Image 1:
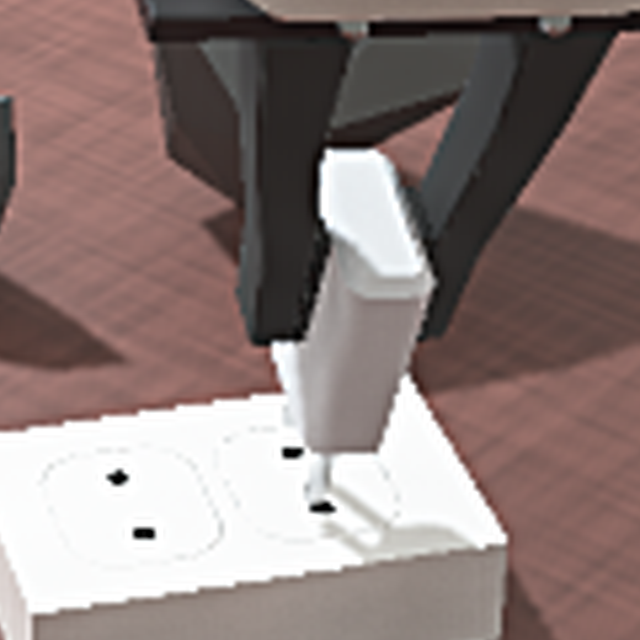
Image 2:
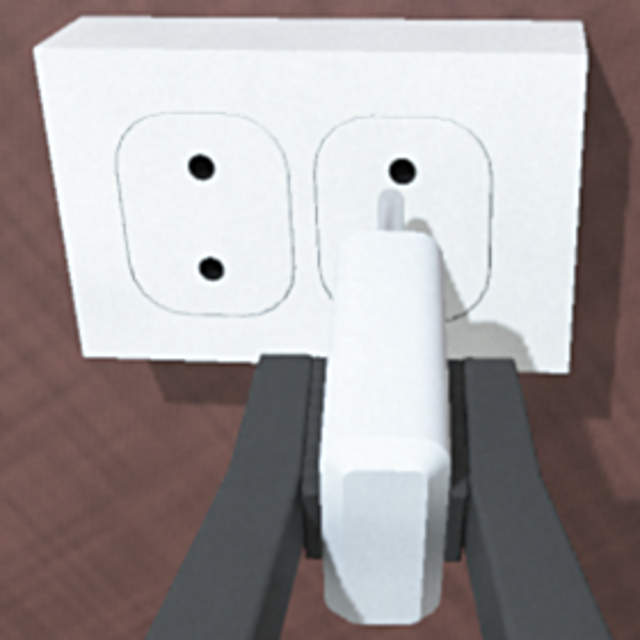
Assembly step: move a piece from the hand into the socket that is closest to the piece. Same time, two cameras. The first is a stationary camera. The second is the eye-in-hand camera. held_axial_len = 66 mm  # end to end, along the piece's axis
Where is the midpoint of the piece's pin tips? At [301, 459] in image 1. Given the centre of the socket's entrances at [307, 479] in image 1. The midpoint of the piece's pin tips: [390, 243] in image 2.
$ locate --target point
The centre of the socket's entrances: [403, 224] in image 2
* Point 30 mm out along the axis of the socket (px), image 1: [312, 348]
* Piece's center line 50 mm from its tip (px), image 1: [355, 274]
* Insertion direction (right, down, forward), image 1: [0.07, 0.83, 0.56]
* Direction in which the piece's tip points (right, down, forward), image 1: [-0.06, 0.67, 0.74]
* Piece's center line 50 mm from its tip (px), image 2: [385, 462]
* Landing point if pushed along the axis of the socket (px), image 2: [393, 230]
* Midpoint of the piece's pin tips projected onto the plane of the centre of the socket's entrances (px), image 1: [300, 484]

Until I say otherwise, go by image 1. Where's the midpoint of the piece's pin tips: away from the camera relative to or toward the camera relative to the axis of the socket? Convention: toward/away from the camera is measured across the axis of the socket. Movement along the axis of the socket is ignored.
Toward

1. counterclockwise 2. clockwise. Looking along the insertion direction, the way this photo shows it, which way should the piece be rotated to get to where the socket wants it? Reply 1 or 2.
1

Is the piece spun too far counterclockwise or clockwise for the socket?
Clockwise

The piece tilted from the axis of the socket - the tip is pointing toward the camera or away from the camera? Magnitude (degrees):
Away, 12°

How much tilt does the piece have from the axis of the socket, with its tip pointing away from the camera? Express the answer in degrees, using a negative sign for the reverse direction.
+12

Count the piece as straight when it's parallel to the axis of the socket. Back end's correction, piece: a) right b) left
b

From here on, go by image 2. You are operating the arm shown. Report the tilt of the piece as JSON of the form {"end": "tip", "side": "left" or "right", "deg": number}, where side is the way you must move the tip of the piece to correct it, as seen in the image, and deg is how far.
{"end": "tip", "side": "right", "deg": 9}

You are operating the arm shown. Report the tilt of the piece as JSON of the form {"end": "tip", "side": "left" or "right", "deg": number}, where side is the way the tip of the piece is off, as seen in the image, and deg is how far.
{"end": "tip", "side": "left", "deg": 9}

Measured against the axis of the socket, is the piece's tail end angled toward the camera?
No

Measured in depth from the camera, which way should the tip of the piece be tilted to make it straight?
Away from the camera
